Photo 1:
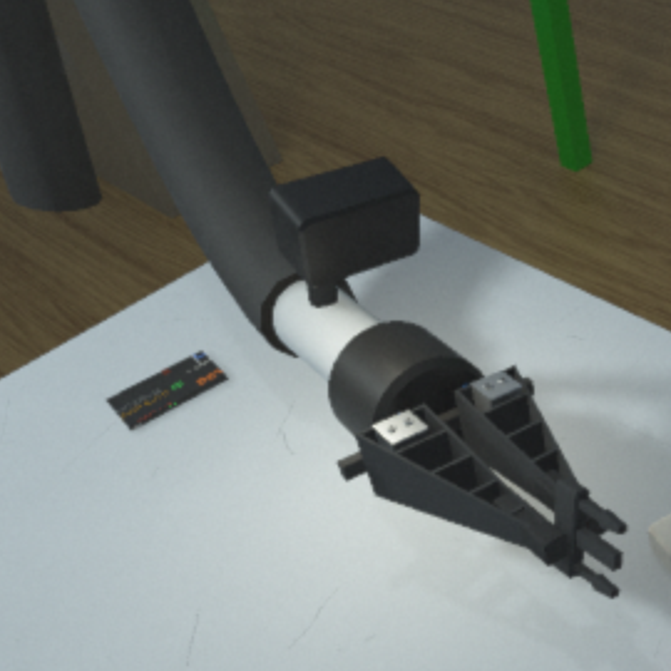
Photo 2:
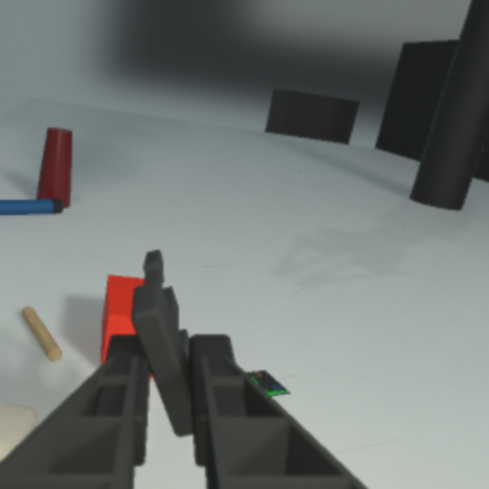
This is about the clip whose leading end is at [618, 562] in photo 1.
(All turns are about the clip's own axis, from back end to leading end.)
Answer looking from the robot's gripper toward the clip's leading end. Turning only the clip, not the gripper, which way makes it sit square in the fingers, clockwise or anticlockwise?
Clockwise
